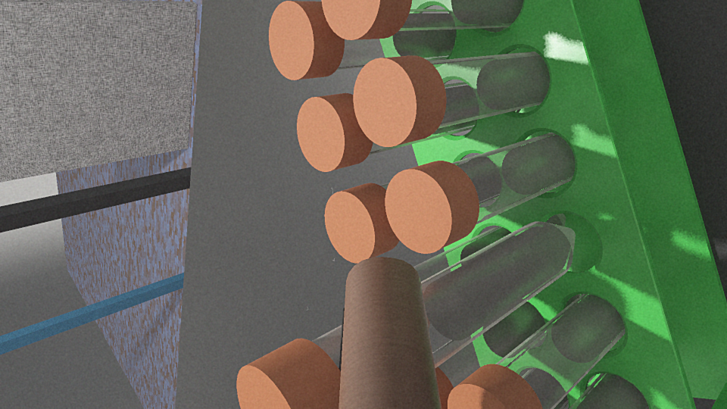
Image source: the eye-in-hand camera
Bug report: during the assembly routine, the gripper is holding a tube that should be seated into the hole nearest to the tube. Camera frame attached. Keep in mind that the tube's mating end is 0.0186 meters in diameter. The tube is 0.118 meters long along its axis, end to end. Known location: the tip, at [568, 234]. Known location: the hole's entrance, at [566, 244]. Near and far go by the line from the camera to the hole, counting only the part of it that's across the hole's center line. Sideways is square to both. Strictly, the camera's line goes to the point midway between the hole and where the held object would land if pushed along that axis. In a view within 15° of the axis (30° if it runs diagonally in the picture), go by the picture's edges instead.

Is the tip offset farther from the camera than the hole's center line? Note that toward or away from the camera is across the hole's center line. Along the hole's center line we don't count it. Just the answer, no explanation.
no

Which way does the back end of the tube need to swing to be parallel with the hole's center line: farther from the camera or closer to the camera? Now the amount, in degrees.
closer, 1°
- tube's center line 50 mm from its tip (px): [481, 288]
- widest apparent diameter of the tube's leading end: 15 px
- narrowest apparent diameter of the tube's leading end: 12 px
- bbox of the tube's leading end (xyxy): [561, 227, 575, 241]
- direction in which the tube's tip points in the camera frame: [0.72, -0.26, 0.64]
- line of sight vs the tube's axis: 32°
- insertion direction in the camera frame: [0.72, -0.24, 0.65]
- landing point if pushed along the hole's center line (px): [573, 231]
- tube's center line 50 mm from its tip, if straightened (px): [482, 286]
